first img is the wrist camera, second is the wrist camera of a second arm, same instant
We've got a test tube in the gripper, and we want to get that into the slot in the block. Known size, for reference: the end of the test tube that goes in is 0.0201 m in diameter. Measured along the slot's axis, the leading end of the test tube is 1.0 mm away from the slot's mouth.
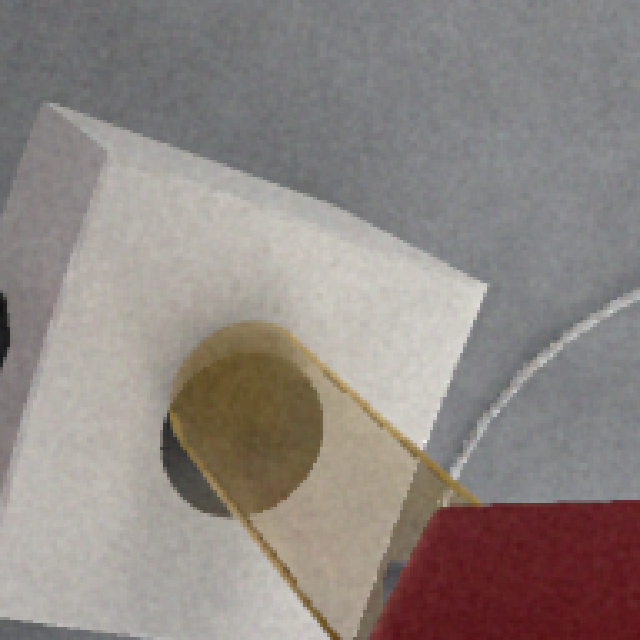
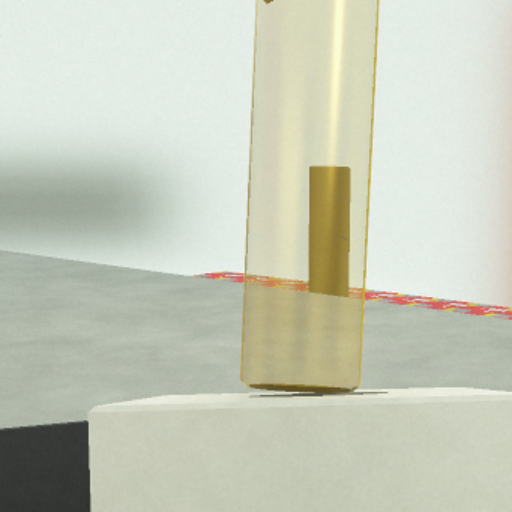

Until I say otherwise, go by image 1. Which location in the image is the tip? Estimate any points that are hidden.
(240, 393)
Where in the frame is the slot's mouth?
(244, 437)
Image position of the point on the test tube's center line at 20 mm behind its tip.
(304, 463)
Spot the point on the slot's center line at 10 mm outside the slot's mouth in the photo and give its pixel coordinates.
(270, 467)
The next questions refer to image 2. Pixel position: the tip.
(300, 388)
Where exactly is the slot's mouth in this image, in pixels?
(318, 394)
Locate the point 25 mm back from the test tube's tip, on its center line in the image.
(307, 237)
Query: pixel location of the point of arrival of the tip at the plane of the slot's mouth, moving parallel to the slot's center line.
(300, 394)
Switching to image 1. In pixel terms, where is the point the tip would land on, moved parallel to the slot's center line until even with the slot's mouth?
(237, 390)
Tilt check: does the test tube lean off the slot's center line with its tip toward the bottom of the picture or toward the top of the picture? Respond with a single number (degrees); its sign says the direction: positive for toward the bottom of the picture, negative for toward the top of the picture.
-5
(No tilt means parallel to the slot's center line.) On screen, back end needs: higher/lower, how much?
Higher, 5°
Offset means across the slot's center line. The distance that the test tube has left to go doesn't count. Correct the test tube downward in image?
Yes
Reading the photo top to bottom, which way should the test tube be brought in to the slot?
Toward the bottom
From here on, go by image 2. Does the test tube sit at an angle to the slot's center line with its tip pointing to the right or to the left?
Left
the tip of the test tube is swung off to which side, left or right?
left
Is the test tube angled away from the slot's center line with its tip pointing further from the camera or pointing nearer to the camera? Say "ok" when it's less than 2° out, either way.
Further
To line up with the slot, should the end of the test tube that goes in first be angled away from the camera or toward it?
toward
